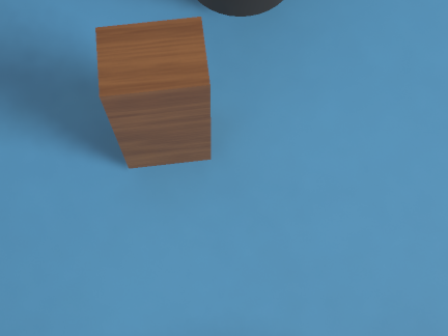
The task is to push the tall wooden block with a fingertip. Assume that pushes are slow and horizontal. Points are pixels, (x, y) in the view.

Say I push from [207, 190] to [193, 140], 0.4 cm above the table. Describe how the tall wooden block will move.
It slides, and turns counterclockwise by about 15° (seen from above).

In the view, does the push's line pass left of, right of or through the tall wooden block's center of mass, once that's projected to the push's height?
Right of it

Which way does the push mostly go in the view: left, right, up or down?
up
